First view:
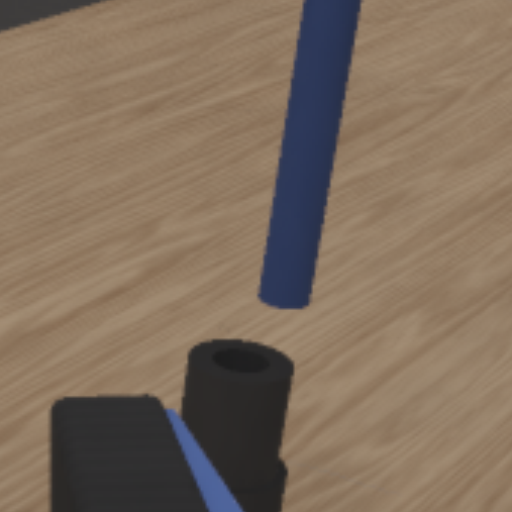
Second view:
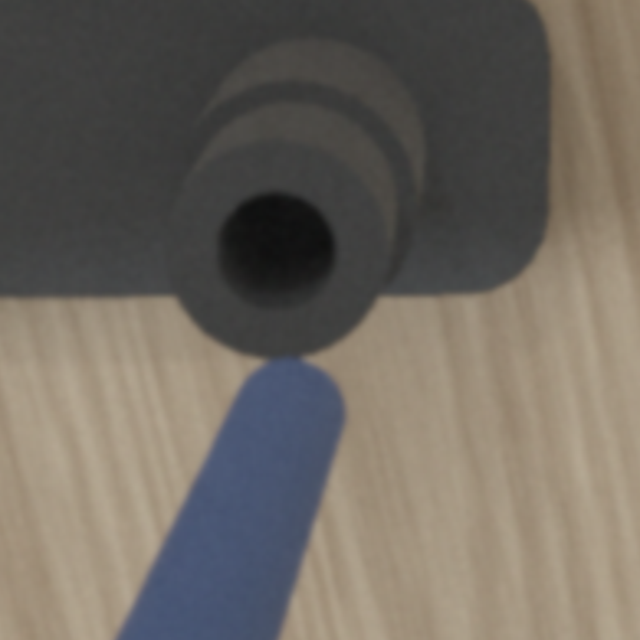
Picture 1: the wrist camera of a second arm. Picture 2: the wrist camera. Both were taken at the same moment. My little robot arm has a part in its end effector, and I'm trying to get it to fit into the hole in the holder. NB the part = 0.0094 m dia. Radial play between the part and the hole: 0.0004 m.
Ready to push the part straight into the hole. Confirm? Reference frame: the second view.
No. Move the part 1.8 mm left and 11.9 mm toward the top of the picture. Then guide it straight in.
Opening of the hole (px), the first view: (241, 360)
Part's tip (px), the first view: (283, 298)
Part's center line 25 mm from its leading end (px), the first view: (304, 173)
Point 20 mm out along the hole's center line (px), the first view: (256, 260)
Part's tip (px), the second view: (289, 413)
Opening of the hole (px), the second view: (276, 251)
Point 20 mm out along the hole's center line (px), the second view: (258, 300)
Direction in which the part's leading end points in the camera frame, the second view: [0.10, -0.29, 0.95]
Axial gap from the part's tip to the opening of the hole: 9.1 mm
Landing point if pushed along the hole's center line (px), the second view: (296, 387)
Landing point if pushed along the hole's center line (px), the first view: (276, 342)
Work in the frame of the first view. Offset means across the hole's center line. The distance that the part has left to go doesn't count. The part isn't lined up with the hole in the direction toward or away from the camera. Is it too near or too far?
Too far
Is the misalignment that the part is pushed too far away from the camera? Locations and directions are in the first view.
Yes
